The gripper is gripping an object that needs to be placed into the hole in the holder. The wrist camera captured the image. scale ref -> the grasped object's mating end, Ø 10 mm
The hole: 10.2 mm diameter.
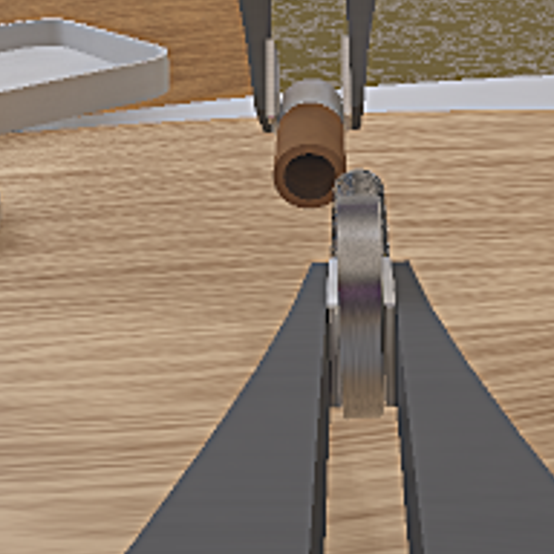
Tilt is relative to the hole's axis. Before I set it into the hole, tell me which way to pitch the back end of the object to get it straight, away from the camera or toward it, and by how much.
Away from the camera by 1.9°
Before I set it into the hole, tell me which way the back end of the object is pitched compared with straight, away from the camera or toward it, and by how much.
Toward the camera by 1.9°
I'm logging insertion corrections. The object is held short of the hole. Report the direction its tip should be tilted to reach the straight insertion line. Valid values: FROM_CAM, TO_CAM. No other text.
TO_CAM
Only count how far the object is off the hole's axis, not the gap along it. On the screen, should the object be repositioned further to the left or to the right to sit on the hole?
It should be repositioned further to the left.
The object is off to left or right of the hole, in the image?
Right
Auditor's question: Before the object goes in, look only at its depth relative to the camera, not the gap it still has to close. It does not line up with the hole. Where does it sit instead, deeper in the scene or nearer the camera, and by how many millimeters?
Deeper in the scene, 1.1 mm
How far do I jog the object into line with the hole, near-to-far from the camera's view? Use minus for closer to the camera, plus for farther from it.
-1.1 mm
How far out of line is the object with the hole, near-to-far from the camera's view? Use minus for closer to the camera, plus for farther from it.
+1.1 mm
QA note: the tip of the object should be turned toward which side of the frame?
Left
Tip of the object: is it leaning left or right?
Right.
